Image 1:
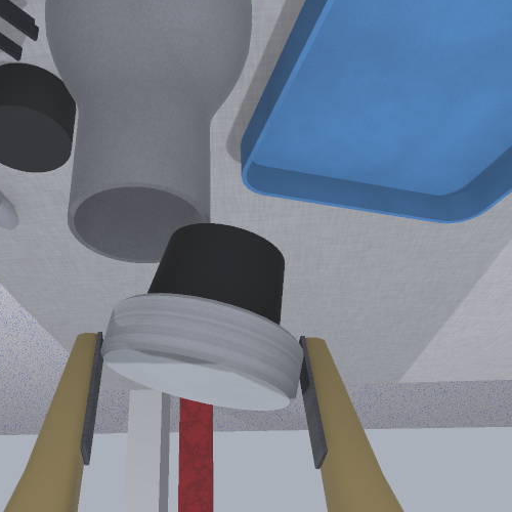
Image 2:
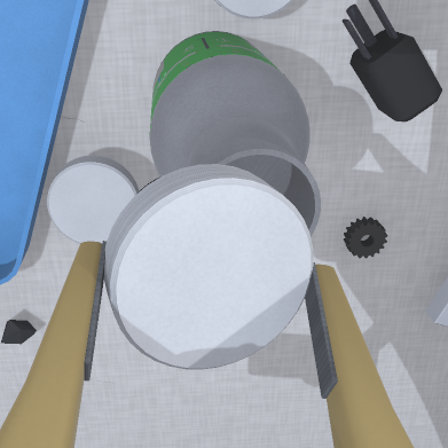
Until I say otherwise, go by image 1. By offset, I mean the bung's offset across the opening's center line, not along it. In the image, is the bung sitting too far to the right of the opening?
Yes
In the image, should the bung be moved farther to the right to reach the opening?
No
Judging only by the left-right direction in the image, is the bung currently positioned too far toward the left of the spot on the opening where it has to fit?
No
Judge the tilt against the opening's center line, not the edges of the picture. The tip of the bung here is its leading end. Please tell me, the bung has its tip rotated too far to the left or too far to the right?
Too far to the right.
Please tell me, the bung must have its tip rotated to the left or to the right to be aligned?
To the left.
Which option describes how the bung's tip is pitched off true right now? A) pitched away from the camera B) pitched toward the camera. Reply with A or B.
B
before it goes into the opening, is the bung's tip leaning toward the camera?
yes
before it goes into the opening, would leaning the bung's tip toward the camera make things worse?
yes
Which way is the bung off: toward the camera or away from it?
Toward the camera, 2.1 mm.
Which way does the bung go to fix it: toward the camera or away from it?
Away from the camera, 2.1 mm.
